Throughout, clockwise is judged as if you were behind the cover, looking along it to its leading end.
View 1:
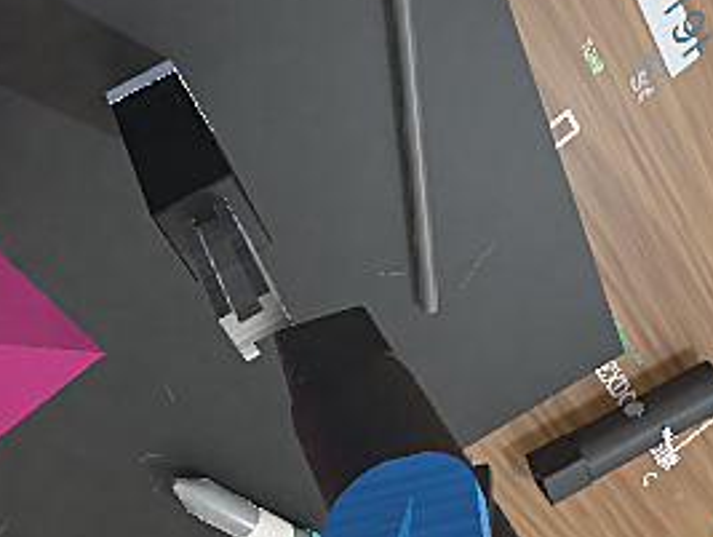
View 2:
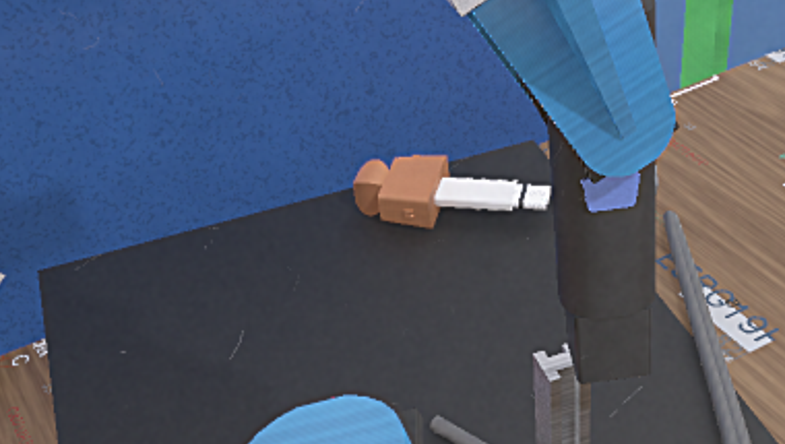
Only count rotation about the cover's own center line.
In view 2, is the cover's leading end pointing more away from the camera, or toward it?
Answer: away
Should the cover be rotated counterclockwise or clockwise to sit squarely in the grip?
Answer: counterclockwise
